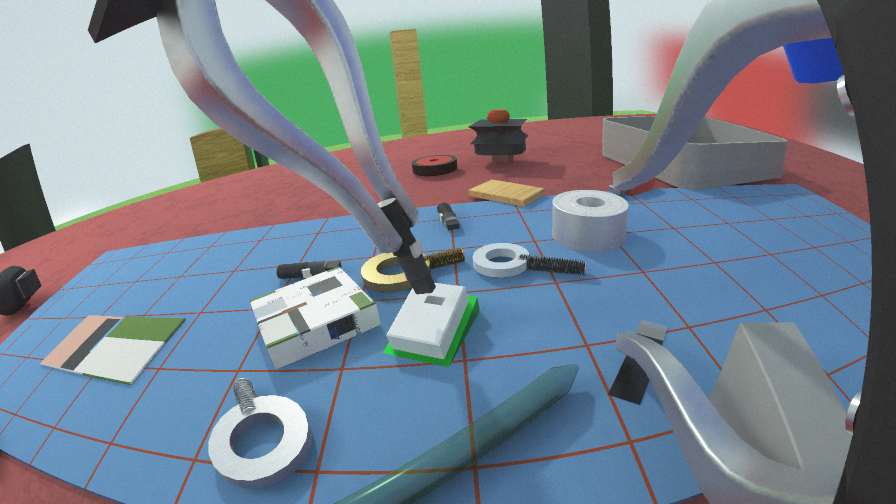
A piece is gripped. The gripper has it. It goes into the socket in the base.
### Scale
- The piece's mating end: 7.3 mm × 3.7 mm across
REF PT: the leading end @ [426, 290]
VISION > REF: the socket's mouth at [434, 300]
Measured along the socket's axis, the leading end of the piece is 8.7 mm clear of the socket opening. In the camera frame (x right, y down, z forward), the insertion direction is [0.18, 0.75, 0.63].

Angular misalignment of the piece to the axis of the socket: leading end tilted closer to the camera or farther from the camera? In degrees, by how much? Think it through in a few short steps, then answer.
If it were straight, the piece would be seen about 47° from end-on
It's seen about 63° from end-on
Its back end leans 63 - 47 = 16° farther from the camera, so its leading end points closer to the camera
Answer: Closer, 16°
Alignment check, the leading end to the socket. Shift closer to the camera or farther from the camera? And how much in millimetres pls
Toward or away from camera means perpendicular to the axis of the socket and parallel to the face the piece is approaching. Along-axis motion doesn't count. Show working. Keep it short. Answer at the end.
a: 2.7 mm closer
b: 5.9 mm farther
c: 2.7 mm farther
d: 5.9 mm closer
Leading end at [426, 290], socket at [434, 300]
Gap along the axis ≈ 8.7 mm
Pushed straight in, it lands at [430, 306]
Its miss has a component of 5.0 px closer to the camera
Scale that way ≈ 1.82 px/mm
Offset = 5.0 / 1.82 = 2.7 mm
Answer: c
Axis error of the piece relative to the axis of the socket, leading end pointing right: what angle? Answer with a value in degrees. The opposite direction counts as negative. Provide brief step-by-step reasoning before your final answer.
Leading end at [426, 290]
30 mm back along its center line: [392, 220]
If it were straight, that would be at [406, 226]
The difference has a component of 12.6 px left
At about 2.99 px/mm, that's 12.6 / 2.99 = 4.2 mm
Its back end leans asin(4.2 / 30) = 8° that way, so its leading end points right
Answer: 8
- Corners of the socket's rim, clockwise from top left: [427, 295], [445, 297], [441, 305], [423, 302]
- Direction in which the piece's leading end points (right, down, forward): [0.36, 0.84, 0.41]
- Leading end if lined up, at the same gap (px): [430, 284]
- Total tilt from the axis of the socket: 18°
